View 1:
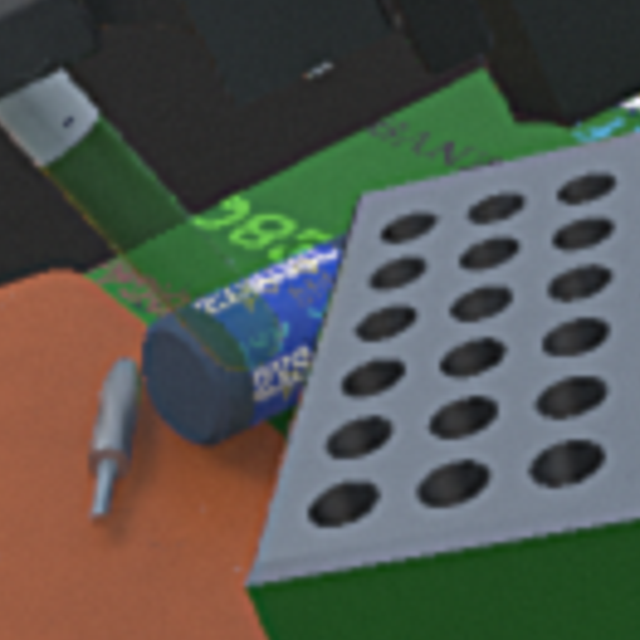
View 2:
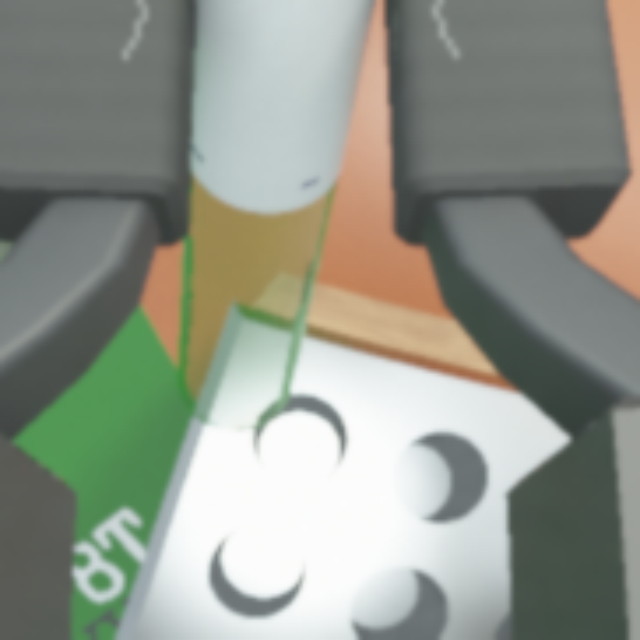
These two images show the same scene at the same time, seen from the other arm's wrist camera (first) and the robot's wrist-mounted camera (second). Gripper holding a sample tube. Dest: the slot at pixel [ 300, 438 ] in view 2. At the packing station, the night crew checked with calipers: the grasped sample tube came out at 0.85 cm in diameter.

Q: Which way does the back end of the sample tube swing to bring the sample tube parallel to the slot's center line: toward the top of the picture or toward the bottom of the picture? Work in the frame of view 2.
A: Down
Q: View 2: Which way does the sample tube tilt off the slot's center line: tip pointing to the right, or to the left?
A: Left
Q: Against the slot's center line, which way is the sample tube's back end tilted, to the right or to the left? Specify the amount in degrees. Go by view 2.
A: Right, 5 deg
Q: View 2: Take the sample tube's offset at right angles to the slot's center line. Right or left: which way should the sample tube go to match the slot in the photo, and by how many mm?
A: Right, 5 mm
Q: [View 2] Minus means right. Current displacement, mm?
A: 5 mm
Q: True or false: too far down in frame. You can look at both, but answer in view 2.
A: False
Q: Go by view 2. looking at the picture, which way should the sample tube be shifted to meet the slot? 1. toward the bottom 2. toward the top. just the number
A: 1
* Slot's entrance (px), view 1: [343, 503]
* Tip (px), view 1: [265, 359]
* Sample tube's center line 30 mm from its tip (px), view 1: [91, 164]
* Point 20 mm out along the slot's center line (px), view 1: [289, 365]
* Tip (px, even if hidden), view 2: [232, 398]
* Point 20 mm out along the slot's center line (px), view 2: [302, 427]
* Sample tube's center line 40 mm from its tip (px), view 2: [274, 76]
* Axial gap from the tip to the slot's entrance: 25 mm
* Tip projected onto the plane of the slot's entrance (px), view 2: [243, 418]
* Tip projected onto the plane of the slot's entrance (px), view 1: [334, 533]
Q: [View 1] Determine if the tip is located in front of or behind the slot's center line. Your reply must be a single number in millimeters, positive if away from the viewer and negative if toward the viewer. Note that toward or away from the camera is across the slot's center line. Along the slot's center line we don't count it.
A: -5
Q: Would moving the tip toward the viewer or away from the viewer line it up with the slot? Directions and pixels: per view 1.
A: Away
